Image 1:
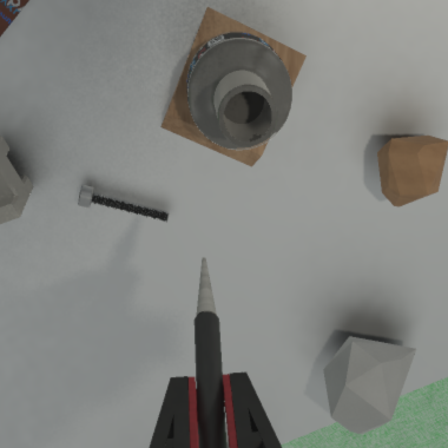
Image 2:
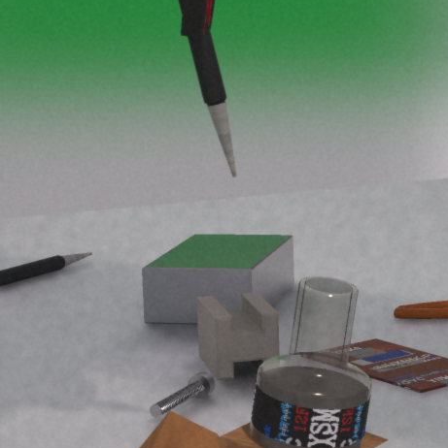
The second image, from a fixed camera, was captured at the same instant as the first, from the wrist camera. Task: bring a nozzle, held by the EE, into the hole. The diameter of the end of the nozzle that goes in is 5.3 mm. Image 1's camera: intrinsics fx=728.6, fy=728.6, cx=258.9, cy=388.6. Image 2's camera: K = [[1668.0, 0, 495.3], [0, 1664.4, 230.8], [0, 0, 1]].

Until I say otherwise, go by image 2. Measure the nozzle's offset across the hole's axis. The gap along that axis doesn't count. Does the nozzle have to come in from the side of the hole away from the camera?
Yes
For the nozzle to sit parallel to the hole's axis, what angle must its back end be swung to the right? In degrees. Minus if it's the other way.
21.1
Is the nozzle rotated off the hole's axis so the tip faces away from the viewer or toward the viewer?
toward
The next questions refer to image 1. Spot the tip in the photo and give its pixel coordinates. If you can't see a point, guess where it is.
(204, 258)
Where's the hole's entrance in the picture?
(247, 116)
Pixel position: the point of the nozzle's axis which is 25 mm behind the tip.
(207, 330)
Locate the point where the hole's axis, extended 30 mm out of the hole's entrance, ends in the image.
(258, 145)
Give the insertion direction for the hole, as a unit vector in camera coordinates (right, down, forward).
[-0.10, -0.54, 0.84]
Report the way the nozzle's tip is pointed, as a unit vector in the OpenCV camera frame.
[-0.08, -0.81, 0.58]
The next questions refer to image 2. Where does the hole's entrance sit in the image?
(328, 285)
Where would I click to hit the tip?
(234, 176)
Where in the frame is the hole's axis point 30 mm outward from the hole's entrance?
(344, 180)
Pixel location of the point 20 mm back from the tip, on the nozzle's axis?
(217, 106)
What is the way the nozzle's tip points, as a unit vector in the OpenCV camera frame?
[0.20, 0.95, 0.23]
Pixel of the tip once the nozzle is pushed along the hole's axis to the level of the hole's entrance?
(224, 253)
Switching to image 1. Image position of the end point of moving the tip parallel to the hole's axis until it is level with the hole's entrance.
(201, 228)
